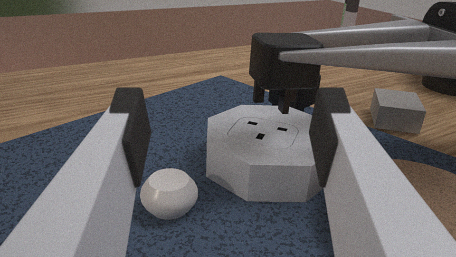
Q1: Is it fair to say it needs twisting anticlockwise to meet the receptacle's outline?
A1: No
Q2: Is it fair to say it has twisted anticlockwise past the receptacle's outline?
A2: Yes
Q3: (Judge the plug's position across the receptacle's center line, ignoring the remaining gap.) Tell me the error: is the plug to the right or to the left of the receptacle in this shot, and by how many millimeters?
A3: To the right, 8 millimeters
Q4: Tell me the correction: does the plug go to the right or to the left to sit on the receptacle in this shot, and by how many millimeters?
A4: To the left, 8 millimeters
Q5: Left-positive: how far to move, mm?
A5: 8 mm
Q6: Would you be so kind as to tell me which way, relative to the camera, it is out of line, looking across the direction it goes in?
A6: Toward the camera
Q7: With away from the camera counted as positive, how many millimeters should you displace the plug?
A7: 11 mm
